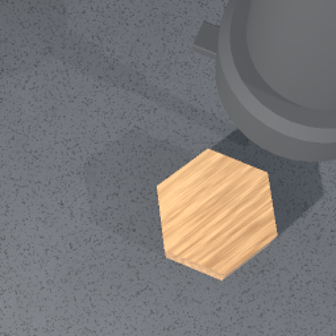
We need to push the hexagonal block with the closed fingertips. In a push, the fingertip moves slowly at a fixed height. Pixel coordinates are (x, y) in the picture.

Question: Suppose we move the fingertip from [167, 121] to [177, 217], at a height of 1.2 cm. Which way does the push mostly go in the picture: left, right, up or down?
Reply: down

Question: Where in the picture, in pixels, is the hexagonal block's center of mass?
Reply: [215, 216]

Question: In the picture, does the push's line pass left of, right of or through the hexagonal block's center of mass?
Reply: Left of it

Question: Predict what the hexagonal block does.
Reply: It slides, and turns counterclockwise by about 30° (seen from above).
